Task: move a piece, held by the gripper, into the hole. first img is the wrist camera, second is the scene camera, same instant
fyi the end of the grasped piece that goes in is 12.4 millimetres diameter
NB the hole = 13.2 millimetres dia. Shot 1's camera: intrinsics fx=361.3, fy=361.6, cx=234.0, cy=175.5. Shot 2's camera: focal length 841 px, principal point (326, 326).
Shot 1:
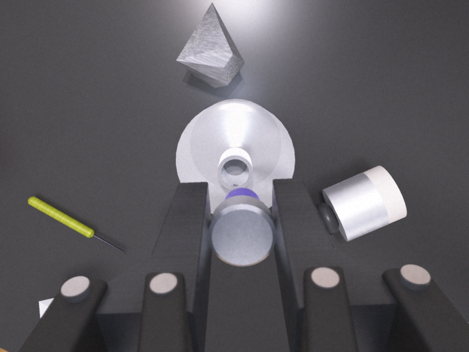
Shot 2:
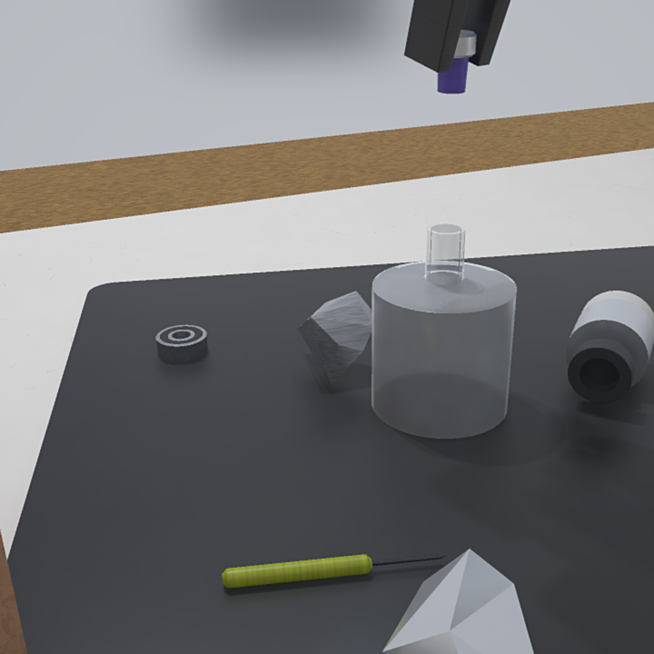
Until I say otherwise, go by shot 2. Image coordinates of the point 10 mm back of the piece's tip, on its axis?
(452, 66)
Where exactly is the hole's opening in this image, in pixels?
(446, 228)
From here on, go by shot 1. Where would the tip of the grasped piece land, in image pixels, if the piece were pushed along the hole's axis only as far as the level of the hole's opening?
(240, 167)
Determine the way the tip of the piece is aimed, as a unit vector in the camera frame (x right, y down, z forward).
[0.02, -0.27, 0.96]
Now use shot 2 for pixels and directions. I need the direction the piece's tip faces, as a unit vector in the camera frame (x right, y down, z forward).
[0.00, 0.89, 0.45]
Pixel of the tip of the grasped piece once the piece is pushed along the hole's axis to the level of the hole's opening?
(445, 226)
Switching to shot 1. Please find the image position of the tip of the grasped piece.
(242, 205)
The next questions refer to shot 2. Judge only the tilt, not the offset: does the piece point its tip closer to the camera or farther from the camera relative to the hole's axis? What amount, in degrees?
2° farther
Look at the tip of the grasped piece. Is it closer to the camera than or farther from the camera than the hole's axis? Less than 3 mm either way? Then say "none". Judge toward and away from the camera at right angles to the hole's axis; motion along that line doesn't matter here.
Farther
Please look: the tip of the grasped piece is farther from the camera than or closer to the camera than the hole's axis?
Farther
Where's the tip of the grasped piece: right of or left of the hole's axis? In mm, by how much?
0.4 mm left
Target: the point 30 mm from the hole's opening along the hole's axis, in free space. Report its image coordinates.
(449, 161)
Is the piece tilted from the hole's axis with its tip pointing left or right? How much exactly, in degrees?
1° left
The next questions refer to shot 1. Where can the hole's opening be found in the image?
(235, 172)
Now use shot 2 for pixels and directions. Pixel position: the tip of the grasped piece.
(451, 91)
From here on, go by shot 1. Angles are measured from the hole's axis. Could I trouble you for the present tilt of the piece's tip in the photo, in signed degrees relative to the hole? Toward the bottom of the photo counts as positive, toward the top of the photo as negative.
-3°
